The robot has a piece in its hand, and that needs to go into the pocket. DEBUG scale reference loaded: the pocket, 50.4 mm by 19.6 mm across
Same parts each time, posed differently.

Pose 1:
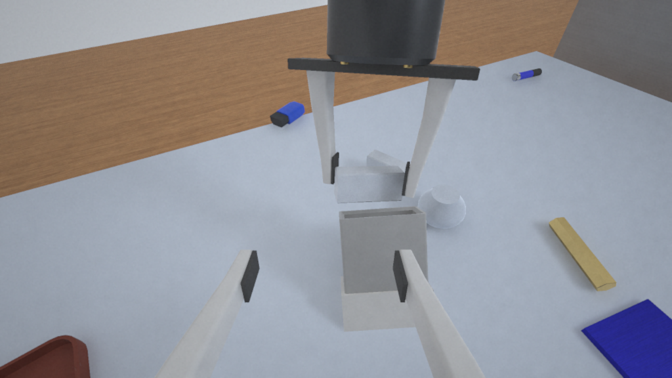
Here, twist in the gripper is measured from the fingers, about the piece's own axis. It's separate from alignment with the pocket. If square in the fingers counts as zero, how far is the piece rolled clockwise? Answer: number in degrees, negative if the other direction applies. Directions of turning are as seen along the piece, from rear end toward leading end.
-26
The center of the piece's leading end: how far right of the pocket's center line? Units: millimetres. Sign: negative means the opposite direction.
-8
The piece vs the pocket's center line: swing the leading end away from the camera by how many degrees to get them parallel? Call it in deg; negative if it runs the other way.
-18
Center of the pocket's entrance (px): [380, 212]
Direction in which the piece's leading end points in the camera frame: [-0.03, 0.90, 0.43]
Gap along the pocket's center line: 11 mm

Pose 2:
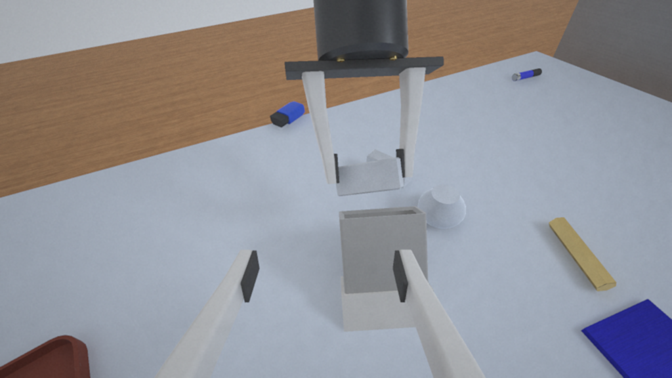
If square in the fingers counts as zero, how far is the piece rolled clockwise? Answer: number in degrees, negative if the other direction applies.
29
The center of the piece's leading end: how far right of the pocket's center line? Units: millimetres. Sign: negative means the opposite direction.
-6
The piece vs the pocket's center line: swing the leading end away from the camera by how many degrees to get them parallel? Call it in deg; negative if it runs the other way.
4
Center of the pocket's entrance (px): [380, 212]
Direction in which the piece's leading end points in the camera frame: [0.15, 0.99, 0.05]
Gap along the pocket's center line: 14 mm

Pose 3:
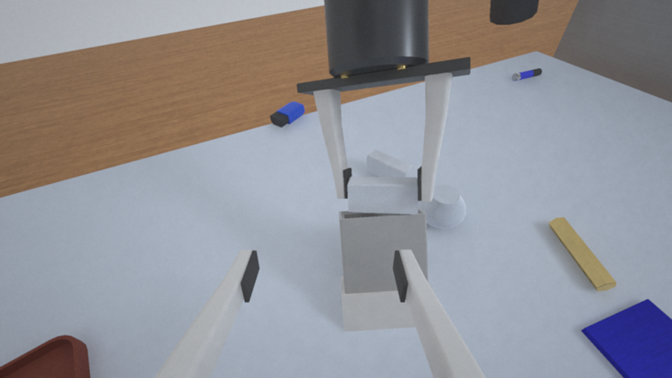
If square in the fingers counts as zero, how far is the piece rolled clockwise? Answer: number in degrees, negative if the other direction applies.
-14
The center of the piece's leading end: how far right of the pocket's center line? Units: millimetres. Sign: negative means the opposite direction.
2
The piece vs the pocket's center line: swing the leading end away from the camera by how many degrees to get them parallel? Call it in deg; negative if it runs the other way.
-16
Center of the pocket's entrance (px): [380, 212]
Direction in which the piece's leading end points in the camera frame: [0.05, 0.91, 0.40]
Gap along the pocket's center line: 3 mm

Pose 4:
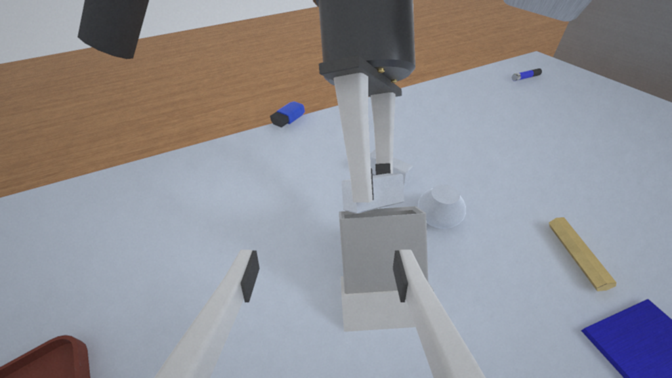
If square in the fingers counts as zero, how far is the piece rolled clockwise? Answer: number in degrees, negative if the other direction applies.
30
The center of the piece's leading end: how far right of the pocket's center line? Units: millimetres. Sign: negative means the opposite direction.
-3
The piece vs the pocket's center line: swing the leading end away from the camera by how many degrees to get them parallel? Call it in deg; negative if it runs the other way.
0
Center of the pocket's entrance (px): [380, 212]
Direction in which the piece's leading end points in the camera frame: [0.07, 0.99, 0.13]
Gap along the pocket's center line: 4 mm

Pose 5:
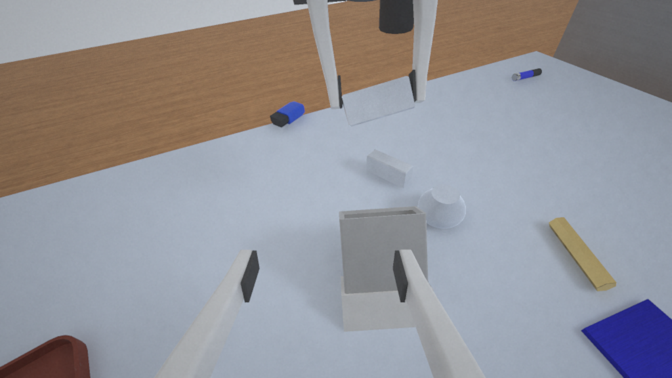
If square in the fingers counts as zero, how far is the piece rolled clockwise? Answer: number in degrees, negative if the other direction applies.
-1
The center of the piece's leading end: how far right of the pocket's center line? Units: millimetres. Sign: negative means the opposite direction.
4
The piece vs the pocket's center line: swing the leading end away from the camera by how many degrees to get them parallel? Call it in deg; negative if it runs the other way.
-8
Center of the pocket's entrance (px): [380, 212]
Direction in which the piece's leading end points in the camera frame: [0.28, 0.93, 0.23]
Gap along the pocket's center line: 66 mm

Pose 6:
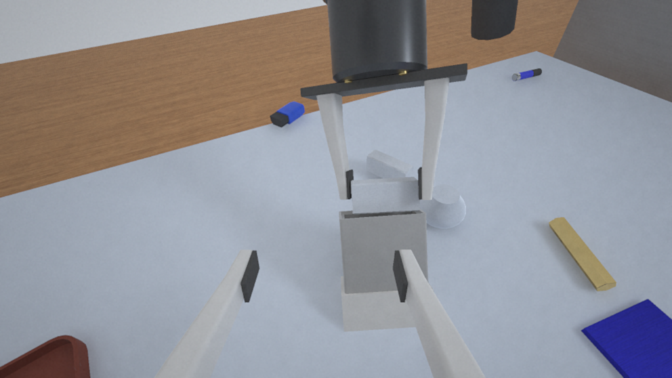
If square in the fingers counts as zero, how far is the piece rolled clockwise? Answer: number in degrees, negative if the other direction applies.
-19
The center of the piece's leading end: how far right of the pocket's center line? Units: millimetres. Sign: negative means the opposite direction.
3
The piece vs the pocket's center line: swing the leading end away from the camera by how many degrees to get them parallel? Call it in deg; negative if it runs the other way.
-6
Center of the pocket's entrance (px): [380, 212]
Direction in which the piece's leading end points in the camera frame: [0.06, 0.97, 0.23]
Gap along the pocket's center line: 2 mm

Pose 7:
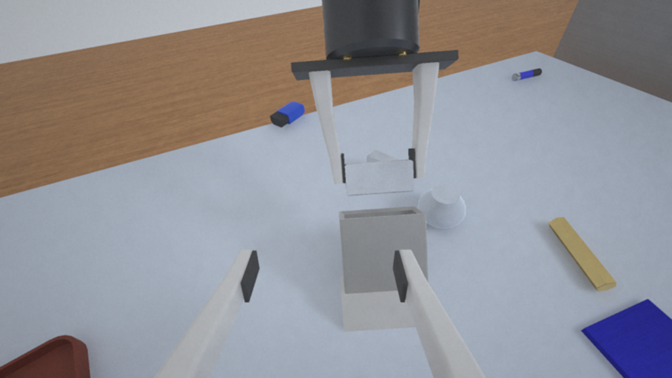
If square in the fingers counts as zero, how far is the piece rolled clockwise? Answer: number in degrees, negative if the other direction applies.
0
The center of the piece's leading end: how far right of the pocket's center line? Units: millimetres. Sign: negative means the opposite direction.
0
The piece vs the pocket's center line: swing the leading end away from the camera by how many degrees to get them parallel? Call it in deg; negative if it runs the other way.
0
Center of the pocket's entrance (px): [380, 212]
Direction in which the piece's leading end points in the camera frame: [0.07, 0.99, 0.13]
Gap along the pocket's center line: 14 mm

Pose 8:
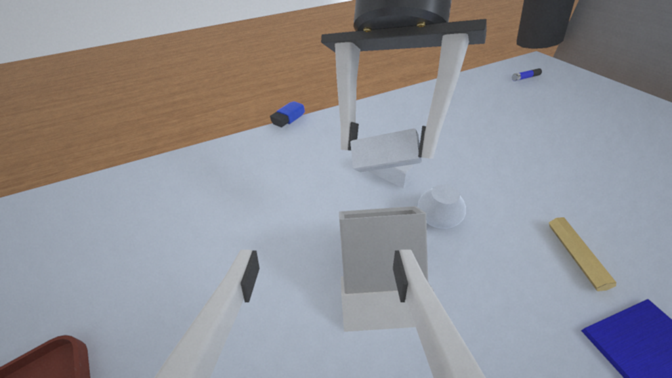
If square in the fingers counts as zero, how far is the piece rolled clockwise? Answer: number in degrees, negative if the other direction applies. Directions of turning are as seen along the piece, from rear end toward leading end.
-3
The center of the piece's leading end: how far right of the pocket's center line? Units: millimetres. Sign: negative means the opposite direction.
7
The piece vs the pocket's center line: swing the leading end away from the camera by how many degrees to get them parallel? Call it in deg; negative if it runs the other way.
14
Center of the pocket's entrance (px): [380, 212]
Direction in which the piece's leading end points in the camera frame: [0.08, 0.99, -0.12]
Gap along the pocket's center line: 32 mm
